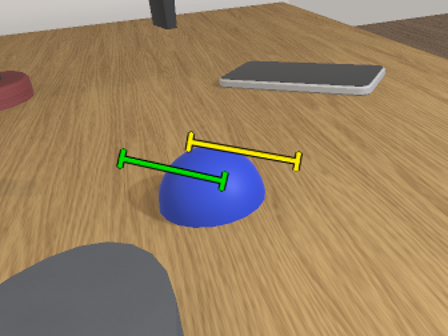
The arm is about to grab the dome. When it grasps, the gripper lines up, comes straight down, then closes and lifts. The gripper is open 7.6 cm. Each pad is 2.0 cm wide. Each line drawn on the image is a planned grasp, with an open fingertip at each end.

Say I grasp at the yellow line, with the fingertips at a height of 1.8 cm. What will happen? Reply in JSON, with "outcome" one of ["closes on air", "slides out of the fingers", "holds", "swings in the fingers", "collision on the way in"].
{"outcome": "slides out of the fingers"}
